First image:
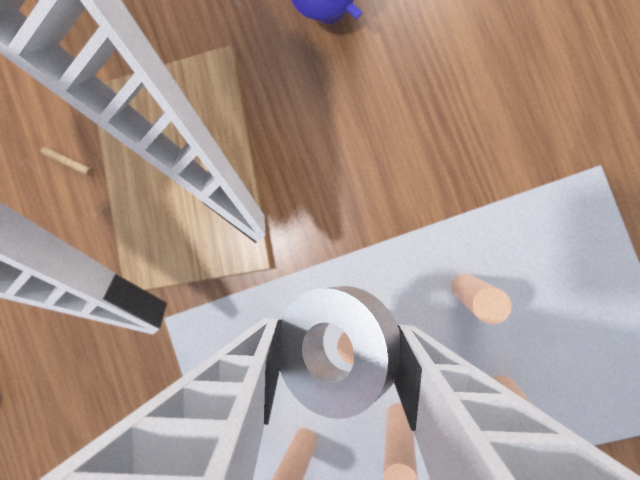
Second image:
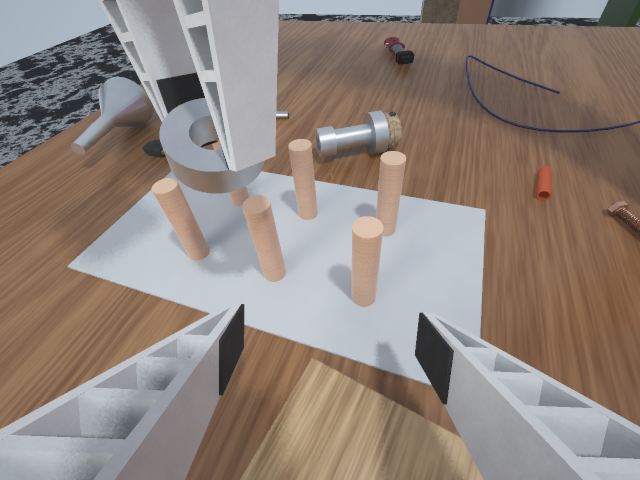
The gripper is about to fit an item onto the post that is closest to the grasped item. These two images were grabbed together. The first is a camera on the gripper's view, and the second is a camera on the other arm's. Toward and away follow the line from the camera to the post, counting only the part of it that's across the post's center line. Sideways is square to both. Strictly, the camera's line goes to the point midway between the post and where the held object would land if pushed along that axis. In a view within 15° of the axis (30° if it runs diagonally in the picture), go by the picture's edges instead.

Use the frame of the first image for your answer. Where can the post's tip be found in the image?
[353, 347]
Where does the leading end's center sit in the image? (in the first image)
[346, 343]
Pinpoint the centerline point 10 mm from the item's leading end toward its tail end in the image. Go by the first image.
[331, 350]
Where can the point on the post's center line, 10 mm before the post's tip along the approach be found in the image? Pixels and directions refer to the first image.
[350, 355]
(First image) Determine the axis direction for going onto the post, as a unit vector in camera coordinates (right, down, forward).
[0.19, -0.02, 0.98]
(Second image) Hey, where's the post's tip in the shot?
[256, 204]
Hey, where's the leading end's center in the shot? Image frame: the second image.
[218, 156]
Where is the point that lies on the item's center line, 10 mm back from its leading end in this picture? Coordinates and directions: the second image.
[214, 136]
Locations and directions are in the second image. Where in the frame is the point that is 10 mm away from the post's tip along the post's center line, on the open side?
[251, 186]
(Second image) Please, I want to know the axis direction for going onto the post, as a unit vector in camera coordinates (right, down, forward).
[0.07, 0.68, 0.73]
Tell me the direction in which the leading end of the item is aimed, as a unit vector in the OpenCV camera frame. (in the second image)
[-0.15, 0.47, 0.87]
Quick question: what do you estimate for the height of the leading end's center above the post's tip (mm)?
30.4
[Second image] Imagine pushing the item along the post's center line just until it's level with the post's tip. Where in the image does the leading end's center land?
[238, 215]
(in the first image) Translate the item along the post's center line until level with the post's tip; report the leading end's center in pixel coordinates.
[356, 321]
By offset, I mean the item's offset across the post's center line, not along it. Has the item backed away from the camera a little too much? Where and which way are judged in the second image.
No
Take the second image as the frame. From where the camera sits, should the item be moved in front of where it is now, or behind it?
behind
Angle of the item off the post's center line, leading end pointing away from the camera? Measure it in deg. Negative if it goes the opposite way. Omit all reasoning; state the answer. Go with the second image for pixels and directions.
+18
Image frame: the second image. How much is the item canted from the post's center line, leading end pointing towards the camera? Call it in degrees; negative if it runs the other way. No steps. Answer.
-18
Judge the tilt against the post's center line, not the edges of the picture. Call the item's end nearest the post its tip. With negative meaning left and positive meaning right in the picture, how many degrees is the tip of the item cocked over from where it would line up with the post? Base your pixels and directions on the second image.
-7°
